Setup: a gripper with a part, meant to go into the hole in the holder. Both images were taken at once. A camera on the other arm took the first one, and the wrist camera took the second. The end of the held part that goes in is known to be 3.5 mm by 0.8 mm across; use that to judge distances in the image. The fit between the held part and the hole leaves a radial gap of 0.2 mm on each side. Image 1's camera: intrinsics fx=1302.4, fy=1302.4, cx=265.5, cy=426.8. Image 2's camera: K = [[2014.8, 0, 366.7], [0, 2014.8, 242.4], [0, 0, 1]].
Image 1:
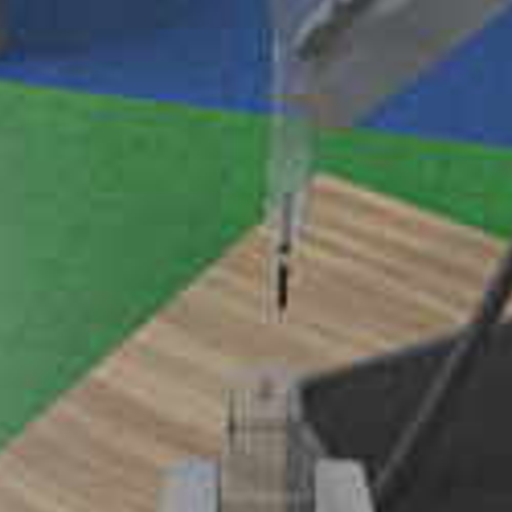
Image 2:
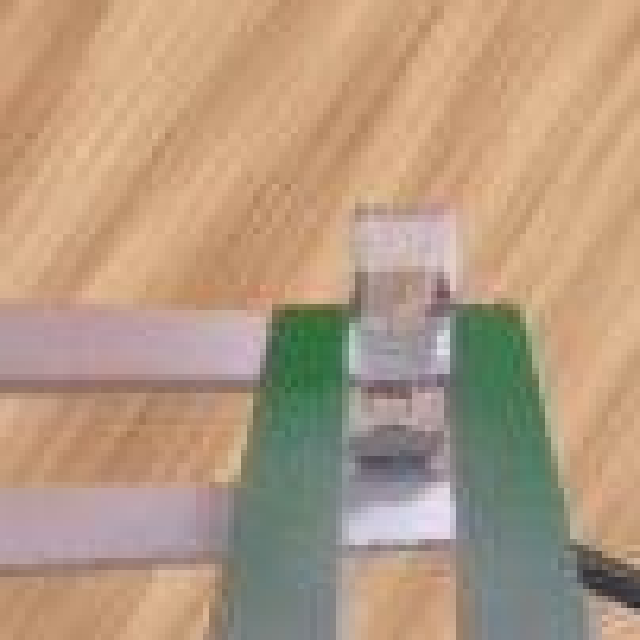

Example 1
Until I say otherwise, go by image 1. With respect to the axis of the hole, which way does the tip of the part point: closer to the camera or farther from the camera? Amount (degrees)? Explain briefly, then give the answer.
If it were straight, the part would be seen about 60° from end-on
It's seen about 62° from end-on
Its back end leans 62 - 60 = 2° farther from the camera, so its tip points closer to the camera
Answer: 2° closer
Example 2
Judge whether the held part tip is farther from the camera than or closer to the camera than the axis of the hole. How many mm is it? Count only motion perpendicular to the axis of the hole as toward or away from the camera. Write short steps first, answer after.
Image 1: tip at (281, 301), hole at (266, 389)
Image 2: tip at (392, 377), hole at (387, 392)
Let g be the gap along the axis, d the offset away from image 1's camera, and s the offset to the right in image 1
s ≈ 1.5 mm
In image 1 it looks 8.3 mm out along the axis: 0.83 g + 0.56 d = 8.3
In image 2 it looks 0.5 mm across the axis (right is positive): 1.0 d - 0.05 s = 0.5
Solving: g = 9.6 mm, d = 0.6 mm
Answer: 0.6 mm farther
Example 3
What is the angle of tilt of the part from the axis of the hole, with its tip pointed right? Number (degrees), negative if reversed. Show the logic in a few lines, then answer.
Tip at (281, 301)
20 mm back along its center line: (295, 94)
If it were straight, that would be at (283, 97)
The difference has a component of 12.4 px right
At about 11.72 px/mm, that's 12.4 / 11.72 = 1.1 mm
Its back end leans asin(1.1 / 20) = 3° that way, so its tip points left
Answer: -3
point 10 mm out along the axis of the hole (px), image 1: (266, 300)
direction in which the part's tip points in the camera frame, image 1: [-0.05, 0.83, 0.56]
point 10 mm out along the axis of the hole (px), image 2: (385, 359)
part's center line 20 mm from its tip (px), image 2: (396, 315)
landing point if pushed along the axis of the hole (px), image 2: (394, 408)
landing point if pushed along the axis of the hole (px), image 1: (281, 386)
